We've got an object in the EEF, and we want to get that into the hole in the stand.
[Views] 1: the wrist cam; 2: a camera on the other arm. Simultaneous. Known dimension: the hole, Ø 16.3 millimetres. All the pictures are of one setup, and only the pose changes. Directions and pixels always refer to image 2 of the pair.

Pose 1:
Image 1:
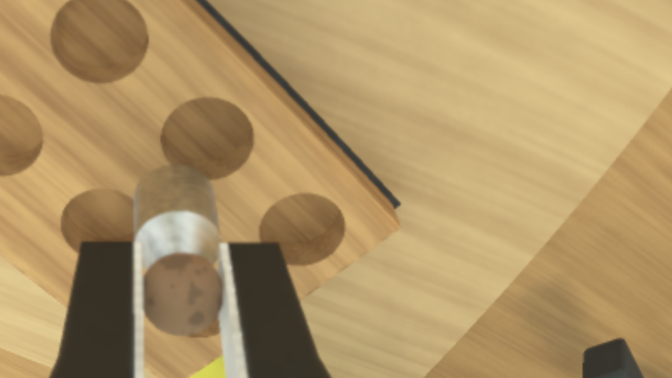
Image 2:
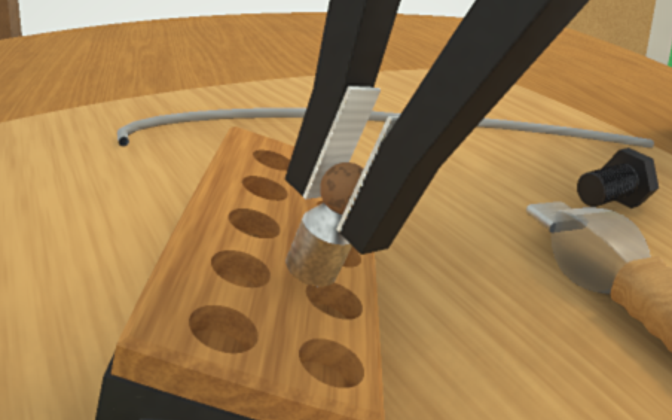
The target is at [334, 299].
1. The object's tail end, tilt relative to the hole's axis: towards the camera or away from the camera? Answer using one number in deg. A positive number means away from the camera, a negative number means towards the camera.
-5
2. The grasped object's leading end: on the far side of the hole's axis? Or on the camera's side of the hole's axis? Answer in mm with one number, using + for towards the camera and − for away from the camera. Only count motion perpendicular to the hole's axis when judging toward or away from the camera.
3
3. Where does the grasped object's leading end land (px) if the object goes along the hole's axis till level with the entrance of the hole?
[301, 291]

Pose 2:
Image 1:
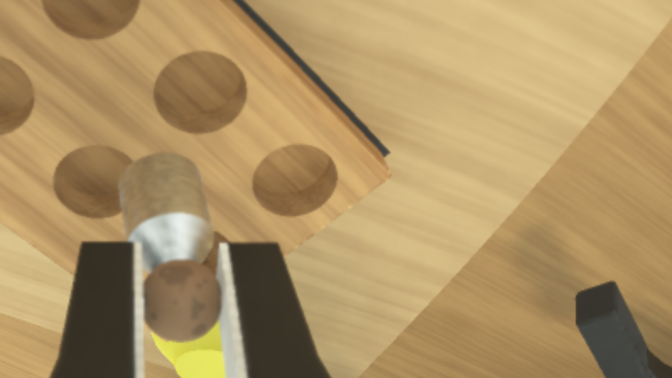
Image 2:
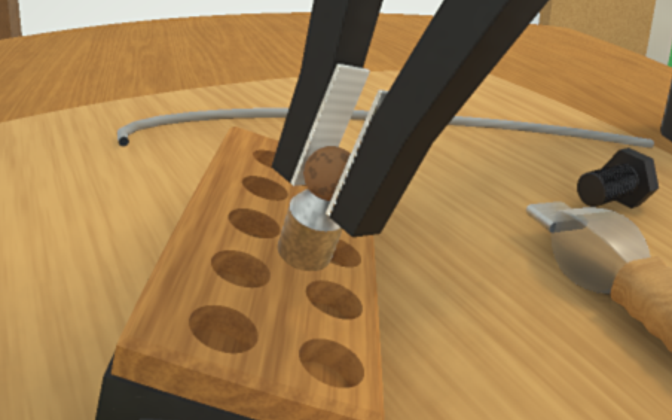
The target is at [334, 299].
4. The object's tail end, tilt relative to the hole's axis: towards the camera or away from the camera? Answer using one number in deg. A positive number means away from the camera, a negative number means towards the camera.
-13
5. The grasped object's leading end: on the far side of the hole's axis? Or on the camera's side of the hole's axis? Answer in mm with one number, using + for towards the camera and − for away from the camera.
4
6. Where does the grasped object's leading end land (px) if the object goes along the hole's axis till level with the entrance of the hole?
[289, 288]

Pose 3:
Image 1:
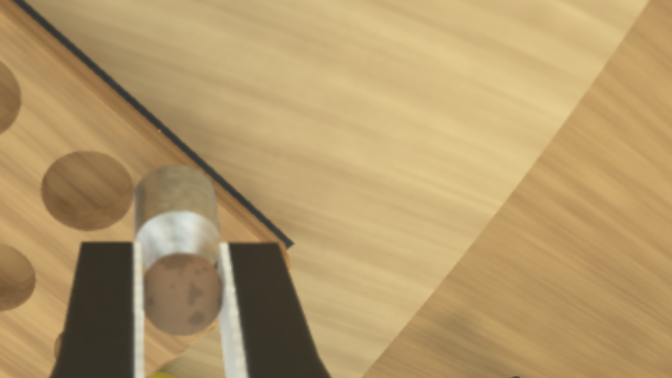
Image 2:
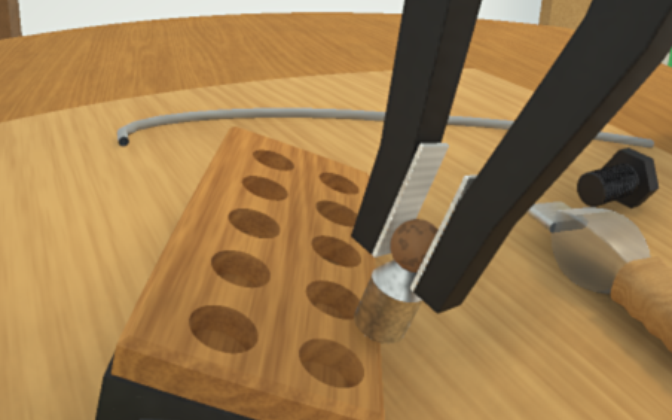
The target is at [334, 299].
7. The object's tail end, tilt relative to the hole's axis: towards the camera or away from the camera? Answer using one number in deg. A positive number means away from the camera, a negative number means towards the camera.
-3
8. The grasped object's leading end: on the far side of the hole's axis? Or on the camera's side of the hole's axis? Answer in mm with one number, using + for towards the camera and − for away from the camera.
7
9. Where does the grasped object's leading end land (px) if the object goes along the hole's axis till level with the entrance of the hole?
[373, 334]

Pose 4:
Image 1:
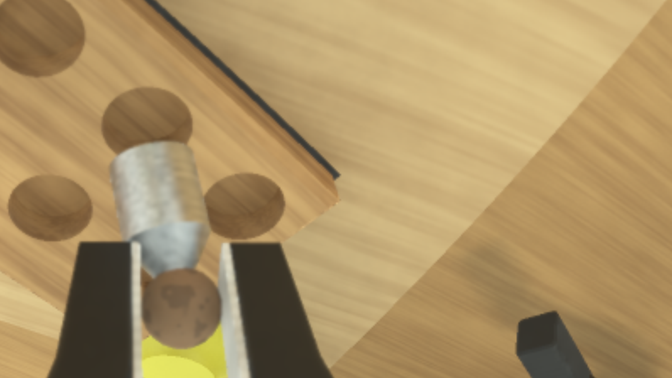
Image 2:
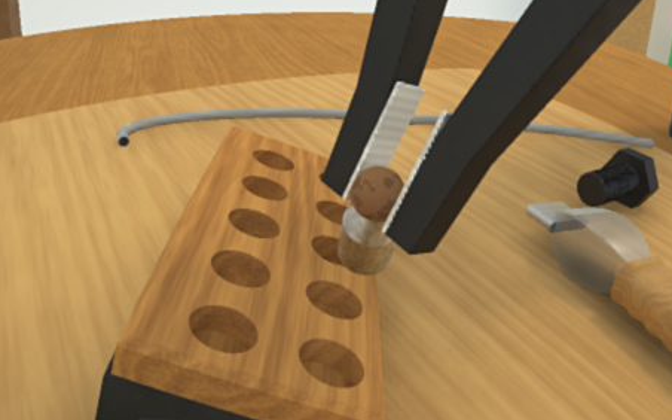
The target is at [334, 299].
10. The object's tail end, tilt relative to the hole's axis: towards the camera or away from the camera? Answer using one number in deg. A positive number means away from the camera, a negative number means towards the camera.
-31
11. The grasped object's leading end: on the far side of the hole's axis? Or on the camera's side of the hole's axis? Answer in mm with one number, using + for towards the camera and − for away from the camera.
-3
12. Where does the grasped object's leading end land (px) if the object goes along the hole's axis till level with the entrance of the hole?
[343, 297]

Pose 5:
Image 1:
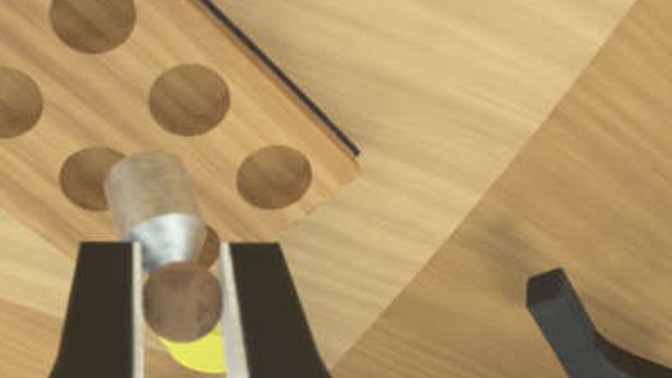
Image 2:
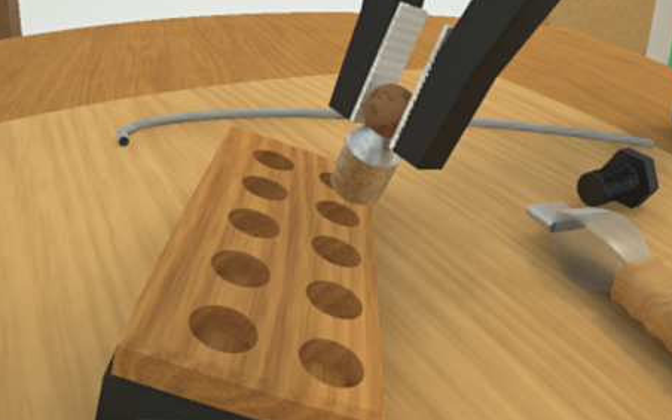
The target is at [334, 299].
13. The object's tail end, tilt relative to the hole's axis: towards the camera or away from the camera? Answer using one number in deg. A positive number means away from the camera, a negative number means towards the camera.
-20
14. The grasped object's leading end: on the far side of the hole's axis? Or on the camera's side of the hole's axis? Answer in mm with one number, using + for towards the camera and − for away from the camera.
-6
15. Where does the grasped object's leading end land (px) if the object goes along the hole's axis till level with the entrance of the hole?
[316, 277]
